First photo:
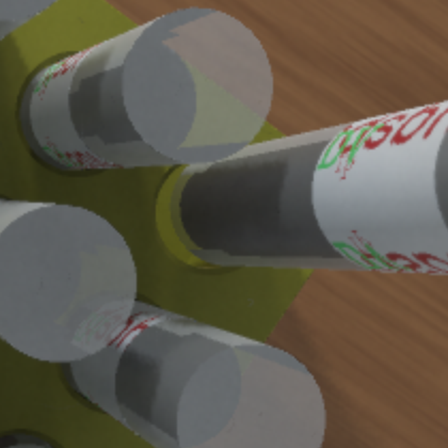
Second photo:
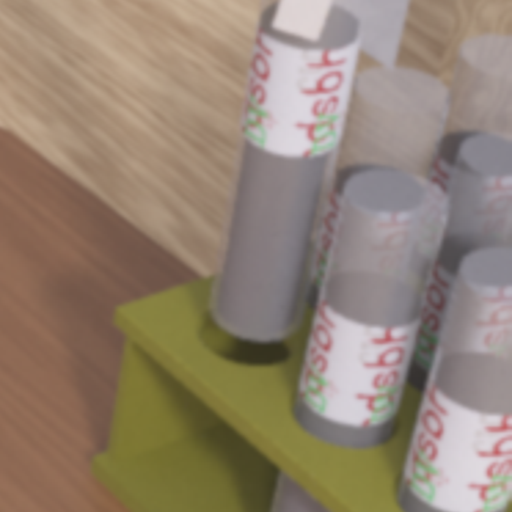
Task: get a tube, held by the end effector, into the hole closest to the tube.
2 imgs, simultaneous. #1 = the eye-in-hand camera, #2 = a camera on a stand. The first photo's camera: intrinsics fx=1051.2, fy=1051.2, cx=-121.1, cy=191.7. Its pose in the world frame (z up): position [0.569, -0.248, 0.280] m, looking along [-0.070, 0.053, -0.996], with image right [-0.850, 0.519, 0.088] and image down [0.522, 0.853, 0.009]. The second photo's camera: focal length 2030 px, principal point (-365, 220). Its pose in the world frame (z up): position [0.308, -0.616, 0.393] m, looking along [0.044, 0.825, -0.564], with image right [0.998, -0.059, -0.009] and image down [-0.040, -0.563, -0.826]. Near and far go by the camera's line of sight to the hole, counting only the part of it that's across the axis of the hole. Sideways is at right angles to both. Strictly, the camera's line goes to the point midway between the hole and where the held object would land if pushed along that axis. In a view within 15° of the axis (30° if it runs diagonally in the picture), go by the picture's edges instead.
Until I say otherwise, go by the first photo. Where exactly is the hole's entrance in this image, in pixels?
(212, 213)

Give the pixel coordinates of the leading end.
(222, 208)

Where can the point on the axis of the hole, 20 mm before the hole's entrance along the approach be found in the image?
(253, 215)

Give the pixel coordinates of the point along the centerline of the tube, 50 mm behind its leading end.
(351, 197)

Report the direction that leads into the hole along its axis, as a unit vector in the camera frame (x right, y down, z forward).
[-0.09, -0.01, 1.00]

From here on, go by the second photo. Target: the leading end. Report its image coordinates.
(255, 314)

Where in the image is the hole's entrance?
(247, 334)

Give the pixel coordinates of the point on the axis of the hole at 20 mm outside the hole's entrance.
(259, 274)

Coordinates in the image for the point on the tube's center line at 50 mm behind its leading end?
(284, 161)

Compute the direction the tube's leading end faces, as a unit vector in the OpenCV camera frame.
[0.04, 0.79, 0.61]

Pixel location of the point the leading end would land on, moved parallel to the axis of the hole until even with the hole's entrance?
(250, 338)

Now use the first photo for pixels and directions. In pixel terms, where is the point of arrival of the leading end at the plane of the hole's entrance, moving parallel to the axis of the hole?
(207, 207)

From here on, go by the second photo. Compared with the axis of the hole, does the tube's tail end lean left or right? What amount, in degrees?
Left, 0.7°

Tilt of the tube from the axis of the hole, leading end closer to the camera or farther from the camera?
Farther

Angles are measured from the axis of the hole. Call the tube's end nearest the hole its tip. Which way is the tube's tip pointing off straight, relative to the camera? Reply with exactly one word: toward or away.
away

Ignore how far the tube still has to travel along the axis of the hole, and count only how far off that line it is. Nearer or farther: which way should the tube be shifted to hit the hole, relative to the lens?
Farther

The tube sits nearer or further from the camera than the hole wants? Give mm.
Nearer, 1.2 mm.

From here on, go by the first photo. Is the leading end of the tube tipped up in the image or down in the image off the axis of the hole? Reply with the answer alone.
Down

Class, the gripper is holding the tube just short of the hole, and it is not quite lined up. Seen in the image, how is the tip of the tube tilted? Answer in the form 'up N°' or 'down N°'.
down 3.6°
